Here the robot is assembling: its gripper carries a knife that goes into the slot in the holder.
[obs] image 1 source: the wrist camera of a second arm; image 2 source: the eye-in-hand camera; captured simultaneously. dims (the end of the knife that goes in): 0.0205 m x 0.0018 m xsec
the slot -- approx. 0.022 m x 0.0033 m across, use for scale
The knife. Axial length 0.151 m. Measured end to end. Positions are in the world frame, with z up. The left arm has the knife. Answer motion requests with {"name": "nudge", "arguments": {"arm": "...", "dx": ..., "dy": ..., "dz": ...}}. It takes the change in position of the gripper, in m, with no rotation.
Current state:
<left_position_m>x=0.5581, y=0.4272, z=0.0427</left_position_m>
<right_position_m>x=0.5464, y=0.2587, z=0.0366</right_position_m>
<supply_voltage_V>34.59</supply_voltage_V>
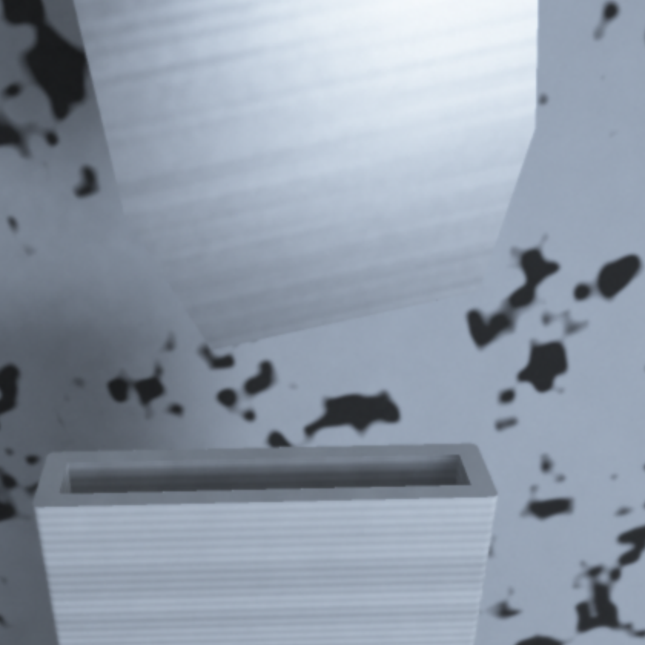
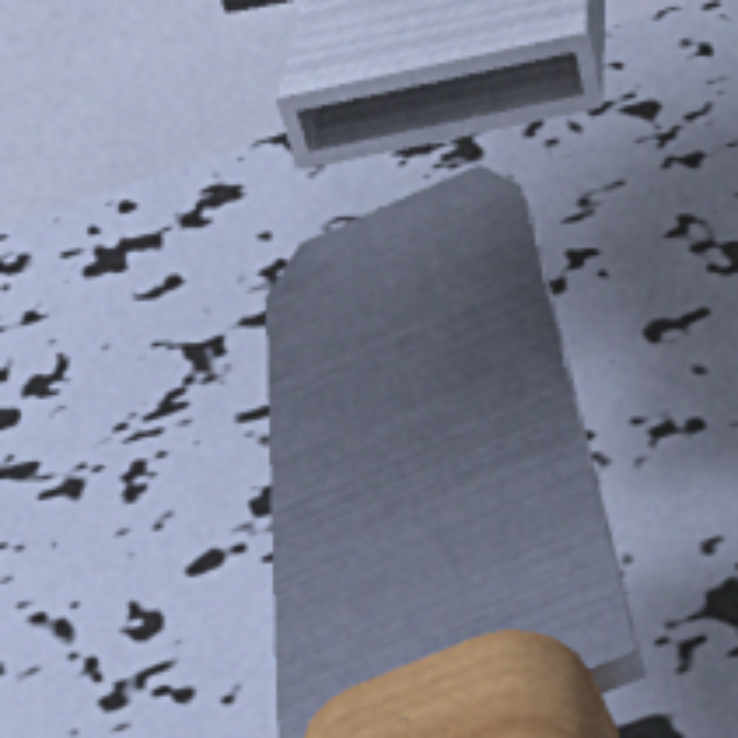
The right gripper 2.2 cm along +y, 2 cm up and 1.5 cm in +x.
{"name": "nudge", "arguments": {"arm": "right", "dx": 0.0150, "dy": 0.0220, "dz": 0.0200}}
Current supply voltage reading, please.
34.59 V
